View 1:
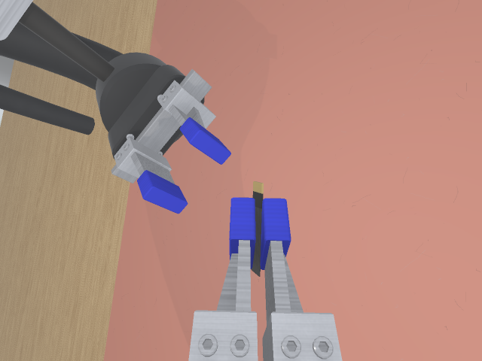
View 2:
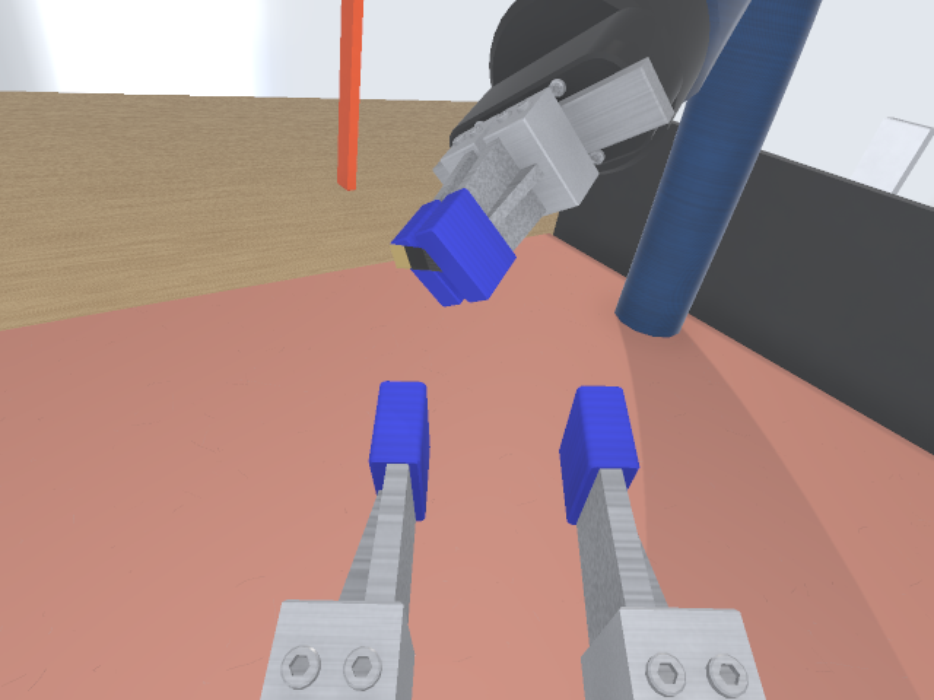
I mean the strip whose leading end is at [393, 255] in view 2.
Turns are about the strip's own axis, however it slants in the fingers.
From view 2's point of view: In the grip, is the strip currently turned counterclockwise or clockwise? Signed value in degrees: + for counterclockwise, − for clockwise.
25
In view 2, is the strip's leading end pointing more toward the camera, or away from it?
Toward
